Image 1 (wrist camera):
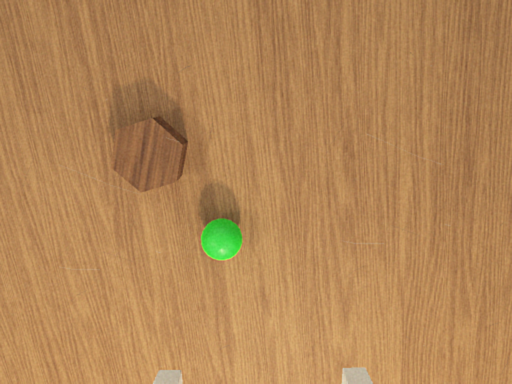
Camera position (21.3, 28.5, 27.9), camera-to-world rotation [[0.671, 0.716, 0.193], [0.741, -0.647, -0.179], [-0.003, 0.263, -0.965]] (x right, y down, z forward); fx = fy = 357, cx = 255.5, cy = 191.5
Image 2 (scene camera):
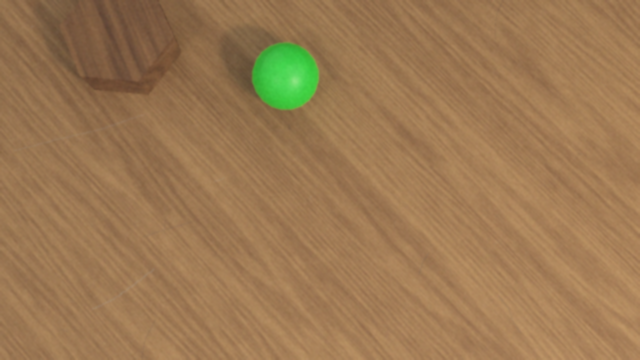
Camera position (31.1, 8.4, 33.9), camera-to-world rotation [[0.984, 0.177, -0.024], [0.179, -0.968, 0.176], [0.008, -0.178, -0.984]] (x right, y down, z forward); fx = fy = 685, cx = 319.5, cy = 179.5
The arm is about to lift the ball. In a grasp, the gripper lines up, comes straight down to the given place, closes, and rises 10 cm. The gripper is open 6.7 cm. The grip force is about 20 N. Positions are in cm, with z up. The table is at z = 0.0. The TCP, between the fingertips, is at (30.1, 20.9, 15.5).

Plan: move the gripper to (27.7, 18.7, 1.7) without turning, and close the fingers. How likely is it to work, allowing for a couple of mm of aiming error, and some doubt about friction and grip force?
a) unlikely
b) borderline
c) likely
c

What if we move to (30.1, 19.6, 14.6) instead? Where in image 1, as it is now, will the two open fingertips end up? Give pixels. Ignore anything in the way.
(167, 380) and (315, 378)

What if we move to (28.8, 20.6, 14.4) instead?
(161, 347) and (312, 345)

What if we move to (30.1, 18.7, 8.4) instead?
(180, 312) and (288, 311)

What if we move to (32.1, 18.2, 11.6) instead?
(188, 374) and (310, 372)

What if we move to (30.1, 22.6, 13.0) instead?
(217, 321) and (357, 319)

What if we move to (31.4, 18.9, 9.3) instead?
(195, 332) and (305, 330)

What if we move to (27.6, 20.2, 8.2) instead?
(168, 269) and (279, 268)

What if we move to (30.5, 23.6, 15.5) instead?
(236, 351) and (400, 349)
